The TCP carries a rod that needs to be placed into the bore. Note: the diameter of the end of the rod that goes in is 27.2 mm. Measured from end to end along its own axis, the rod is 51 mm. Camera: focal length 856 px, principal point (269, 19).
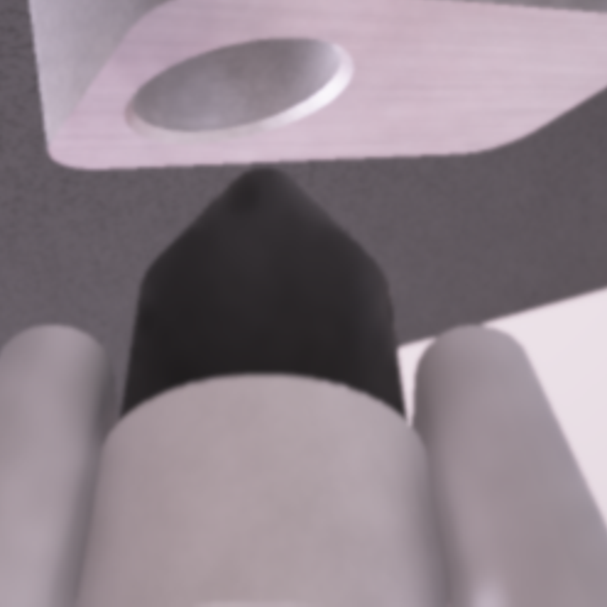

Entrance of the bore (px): (240, 95)
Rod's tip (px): (265, 195)
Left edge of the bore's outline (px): (136, 121)
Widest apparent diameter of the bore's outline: 214 px
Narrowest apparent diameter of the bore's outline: 84 px
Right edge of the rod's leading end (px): (302, 190)
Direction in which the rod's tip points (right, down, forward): [0.00, -0.56, 0.83]
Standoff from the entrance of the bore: 13.0 mm
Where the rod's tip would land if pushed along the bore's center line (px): (242, 101)
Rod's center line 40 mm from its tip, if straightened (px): (356, 568)
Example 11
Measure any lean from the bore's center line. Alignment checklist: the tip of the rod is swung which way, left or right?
right
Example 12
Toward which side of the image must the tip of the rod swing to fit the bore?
Left
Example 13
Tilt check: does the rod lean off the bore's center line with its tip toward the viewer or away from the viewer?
Away
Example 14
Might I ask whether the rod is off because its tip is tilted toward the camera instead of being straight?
No
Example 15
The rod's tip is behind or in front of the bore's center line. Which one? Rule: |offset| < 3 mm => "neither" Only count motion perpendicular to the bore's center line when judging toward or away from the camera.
neither
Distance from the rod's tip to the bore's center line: 1.8 mm
